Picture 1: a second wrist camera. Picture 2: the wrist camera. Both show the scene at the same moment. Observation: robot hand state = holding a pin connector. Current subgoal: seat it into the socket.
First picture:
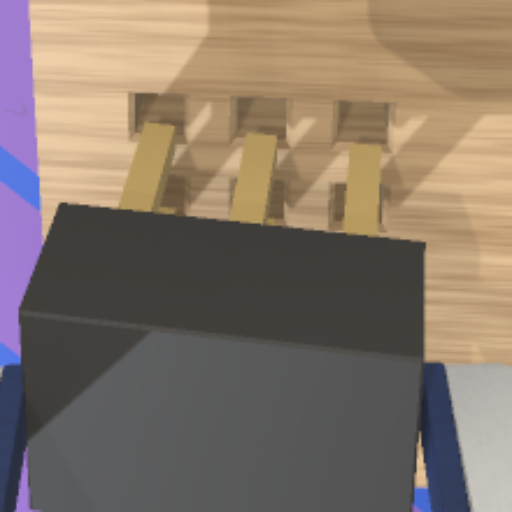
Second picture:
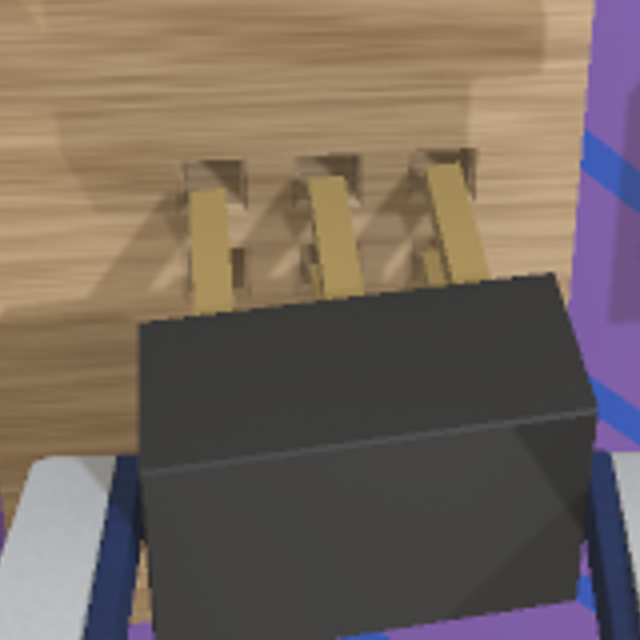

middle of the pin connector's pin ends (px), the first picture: (260, 188)
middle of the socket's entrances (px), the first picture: (260, 163)
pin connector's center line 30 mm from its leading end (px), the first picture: (221, 410)
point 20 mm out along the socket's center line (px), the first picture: (251, 300)
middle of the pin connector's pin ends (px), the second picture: (326, 233)
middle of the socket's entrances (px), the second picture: (327, 226)
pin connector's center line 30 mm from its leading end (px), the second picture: (367, 506)
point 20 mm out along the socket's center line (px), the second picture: (335, 387)
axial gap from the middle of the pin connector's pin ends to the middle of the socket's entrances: 2.5 mm
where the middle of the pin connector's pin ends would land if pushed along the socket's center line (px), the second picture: (325, 215)
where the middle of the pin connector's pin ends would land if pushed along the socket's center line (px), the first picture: (261, 173)
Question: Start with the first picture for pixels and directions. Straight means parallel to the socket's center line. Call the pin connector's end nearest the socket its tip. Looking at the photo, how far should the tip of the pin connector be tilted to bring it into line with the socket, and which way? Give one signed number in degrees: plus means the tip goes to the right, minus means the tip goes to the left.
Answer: -4.8°
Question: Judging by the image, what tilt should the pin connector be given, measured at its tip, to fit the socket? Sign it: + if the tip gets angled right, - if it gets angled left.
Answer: -4.8°
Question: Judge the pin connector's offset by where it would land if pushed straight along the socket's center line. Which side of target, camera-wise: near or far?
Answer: Far.
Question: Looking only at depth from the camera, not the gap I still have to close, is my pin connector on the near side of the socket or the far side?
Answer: It's on the far side.
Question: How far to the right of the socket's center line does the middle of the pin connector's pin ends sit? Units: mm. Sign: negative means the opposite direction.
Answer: +0.3
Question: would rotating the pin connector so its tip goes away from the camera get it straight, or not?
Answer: no
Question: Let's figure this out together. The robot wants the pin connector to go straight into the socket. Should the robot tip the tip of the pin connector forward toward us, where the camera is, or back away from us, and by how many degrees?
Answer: Forward toward us, 1.7 degrees.
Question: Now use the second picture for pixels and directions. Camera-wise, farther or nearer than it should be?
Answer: Nearer
